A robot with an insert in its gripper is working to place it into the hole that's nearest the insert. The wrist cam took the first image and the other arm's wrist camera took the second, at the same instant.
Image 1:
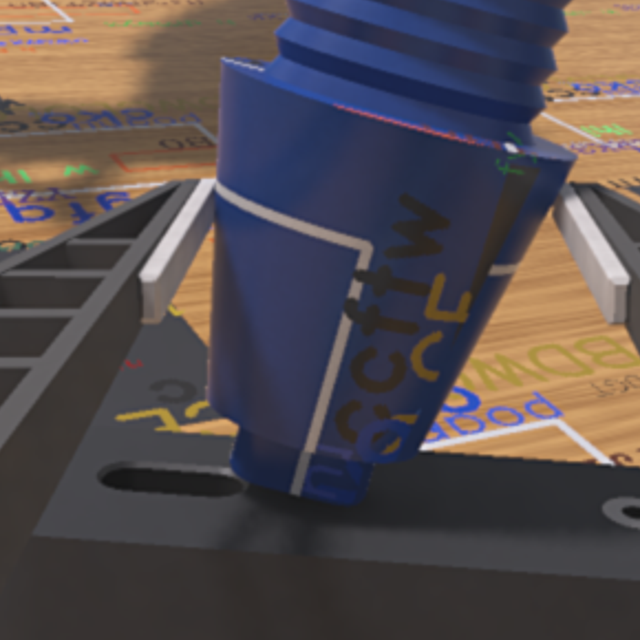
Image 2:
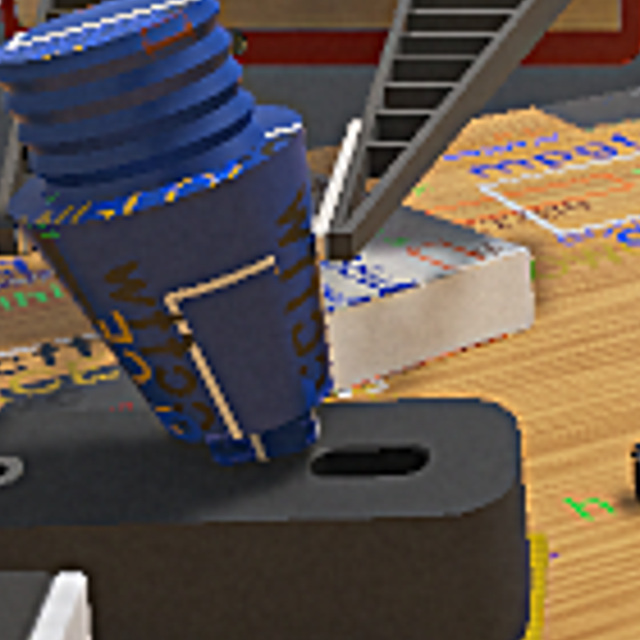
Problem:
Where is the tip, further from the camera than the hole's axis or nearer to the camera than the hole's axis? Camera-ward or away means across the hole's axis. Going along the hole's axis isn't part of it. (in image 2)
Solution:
further
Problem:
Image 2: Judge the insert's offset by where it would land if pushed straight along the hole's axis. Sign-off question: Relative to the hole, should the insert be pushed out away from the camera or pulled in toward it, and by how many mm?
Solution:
In toward the camera, 5.3 mm
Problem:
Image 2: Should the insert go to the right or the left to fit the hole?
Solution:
It should go to the right.
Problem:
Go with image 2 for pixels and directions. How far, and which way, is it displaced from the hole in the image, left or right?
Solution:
13.5 mm left
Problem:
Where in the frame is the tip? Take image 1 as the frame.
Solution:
(296, 482)
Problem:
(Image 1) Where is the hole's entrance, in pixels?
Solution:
(173, 478)
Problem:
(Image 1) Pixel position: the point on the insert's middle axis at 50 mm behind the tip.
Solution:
(412, 63)
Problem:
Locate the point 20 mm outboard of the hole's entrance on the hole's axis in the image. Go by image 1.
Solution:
(182, 313)
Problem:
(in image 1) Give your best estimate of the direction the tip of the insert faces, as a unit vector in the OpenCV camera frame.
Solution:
[-0.26, 0.95, 0.15]
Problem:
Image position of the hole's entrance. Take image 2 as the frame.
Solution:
(367, 460)
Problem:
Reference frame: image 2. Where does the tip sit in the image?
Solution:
(267, 445)
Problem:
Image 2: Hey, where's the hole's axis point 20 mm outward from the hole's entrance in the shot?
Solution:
(350, 334)
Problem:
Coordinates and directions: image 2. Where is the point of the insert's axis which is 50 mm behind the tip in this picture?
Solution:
(138, 127)
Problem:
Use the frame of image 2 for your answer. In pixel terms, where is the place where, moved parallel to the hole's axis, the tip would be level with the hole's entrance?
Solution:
(269, 455)
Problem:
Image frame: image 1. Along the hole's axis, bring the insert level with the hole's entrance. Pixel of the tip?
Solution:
(295, 495)
